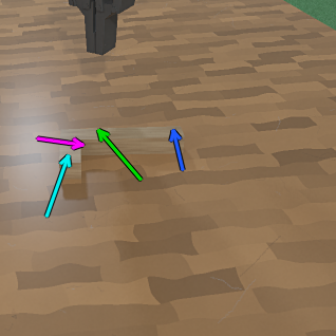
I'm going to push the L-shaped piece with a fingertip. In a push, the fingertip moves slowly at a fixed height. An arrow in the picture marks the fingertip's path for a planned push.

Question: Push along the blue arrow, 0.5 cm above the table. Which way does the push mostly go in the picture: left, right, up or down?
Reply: up

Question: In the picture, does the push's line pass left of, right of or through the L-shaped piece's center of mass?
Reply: Right of it

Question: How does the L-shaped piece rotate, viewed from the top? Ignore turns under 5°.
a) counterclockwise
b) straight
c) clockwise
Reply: a
